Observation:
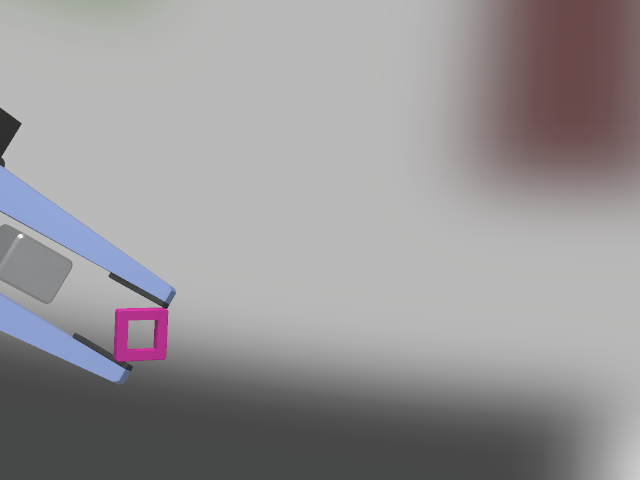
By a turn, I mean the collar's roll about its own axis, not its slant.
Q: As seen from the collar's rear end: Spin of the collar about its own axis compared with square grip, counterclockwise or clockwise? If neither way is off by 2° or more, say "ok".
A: clockwise
